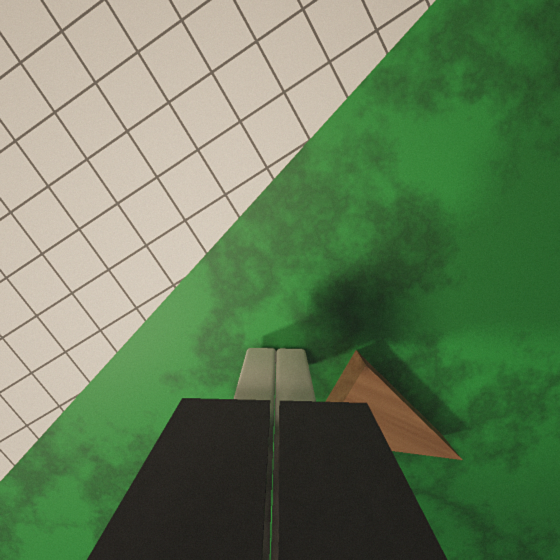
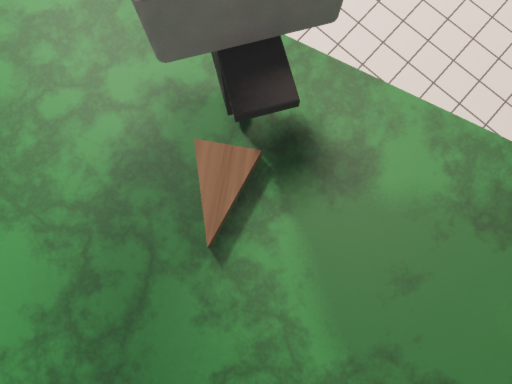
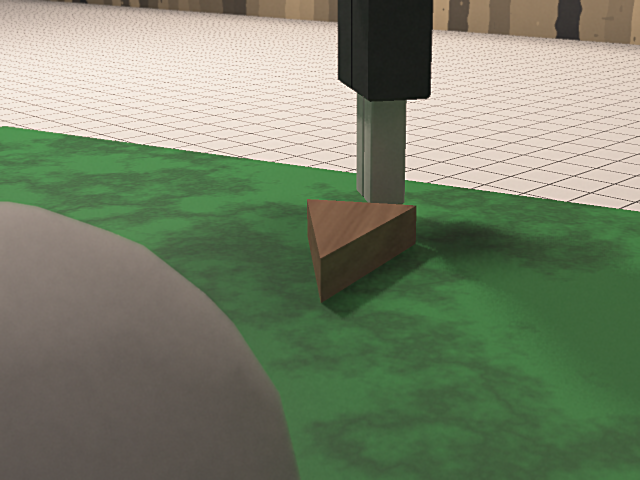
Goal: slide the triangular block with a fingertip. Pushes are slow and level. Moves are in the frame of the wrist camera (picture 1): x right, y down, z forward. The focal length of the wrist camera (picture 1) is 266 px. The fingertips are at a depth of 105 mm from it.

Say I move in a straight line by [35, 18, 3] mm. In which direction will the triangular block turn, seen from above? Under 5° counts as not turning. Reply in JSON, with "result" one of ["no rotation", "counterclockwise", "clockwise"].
{"result": "no rotation"}

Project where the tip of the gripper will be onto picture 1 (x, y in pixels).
[361, 403]

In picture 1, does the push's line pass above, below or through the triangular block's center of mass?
Through it
